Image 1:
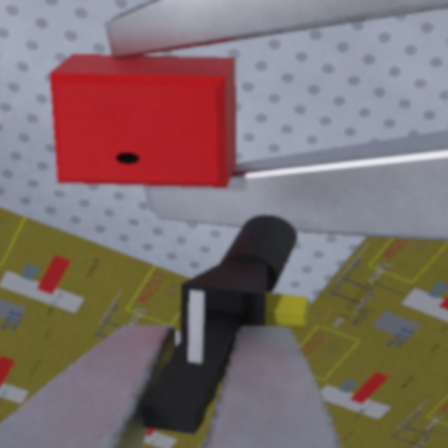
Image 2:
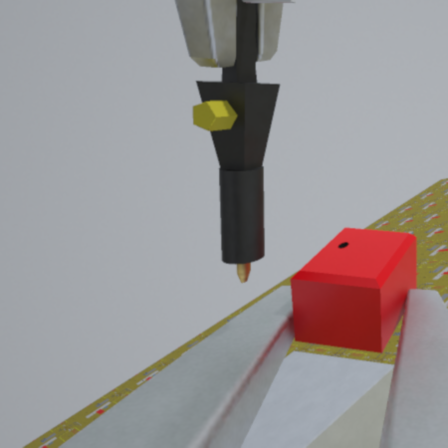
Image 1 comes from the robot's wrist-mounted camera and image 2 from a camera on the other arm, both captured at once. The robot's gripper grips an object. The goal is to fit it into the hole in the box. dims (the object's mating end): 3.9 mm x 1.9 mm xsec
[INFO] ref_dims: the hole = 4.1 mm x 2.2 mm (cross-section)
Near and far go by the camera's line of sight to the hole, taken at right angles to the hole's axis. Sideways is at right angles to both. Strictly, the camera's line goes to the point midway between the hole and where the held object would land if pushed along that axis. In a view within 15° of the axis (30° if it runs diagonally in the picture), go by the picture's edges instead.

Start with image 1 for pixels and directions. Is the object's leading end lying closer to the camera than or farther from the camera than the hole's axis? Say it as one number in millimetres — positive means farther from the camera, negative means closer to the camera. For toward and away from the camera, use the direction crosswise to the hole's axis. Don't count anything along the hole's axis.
0.3
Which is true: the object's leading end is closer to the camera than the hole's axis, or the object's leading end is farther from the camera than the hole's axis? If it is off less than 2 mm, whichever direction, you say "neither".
neither
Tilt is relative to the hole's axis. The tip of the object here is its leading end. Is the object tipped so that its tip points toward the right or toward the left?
Its tip points toward the right.
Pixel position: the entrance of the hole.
[127, 158]
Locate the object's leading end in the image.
[274, 224]
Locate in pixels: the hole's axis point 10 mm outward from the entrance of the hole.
[114, 177]
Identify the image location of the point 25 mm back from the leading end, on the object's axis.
[242, 284]
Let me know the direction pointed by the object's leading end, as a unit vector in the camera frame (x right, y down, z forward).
[0.16, -0.31, 0.94]
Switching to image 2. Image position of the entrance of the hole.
[343, 245]
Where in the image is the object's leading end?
[244, 281]
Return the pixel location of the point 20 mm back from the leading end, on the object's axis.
[241, 178]
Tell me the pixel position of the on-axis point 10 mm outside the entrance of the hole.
[341, 203]
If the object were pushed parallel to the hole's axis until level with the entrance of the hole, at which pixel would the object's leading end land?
[244, 287]
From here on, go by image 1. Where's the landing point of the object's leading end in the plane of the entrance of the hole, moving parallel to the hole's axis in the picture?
[275, 222]
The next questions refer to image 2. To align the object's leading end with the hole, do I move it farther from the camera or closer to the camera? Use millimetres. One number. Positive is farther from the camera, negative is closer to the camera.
17.3
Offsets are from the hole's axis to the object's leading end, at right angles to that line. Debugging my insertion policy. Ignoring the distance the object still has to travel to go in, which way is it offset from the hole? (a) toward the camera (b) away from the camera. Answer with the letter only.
a
